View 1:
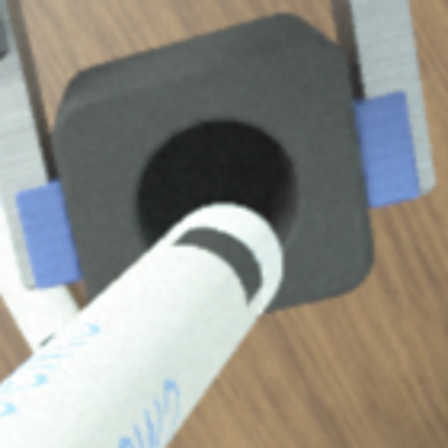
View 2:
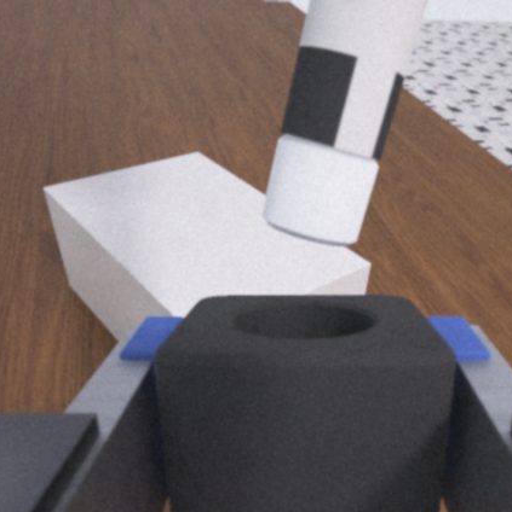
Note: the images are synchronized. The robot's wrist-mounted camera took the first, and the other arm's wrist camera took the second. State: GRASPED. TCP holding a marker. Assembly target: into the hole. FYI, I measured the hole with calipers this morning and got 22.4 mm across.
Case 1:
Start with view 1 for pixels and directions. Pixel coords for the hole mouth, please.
(217, 203)
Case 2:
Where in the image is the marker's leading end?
(224, 263)
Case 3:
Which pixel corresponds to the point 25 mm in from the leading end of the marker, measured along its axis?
(180, 312)
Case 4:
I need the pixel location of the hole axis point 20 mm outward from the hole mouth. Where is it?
(226, 235)
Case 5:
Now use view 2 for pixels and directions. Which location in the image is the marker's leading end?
(307, 233)
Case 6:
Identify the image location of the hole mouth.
(302, 317)
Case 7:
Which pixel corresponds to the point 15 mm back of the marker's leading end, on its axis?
(333, 134)
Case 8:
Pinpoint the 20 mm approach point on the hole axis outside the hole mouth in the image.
(302, 183)
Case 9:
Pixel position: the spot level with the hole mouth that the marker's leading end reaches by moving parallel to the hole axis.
(307, 308)
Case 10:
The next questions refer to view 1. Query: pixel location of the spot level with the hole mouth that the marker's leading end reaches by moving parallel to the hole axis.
(218, 242)
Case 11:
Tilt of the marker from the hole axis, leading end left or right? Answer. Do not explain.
Right
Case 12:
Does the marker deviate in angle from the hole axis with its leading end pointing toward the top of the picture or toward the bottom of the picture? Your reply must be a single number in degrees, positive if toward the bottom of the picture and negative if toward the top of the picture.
-0.6
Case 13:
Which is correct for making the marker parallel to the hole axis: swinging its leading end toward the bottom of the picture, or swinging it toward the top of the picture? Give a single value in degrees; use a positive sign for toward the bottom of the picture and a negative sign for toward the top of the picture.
0.6
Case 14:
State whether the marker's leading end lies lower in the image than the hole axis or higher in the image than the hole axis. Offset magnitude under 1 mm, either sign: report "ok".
Lower
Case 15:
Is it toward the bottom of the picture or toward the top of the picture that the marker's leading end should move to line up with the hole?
Up
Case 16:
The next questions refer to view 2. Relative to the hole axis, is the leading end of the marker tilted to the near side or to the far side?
Far side
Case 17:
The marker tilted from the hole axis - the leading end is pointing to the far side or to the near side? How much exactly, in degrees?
3.7° to the far side
